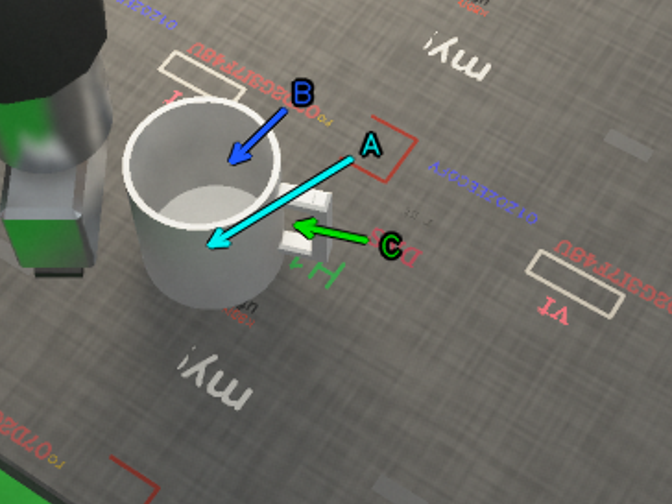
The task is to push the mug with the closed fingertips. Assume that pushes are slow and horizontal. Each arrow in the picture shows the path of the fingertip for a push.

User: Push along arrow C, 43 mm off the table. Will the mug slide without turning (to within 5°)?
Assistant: Yes
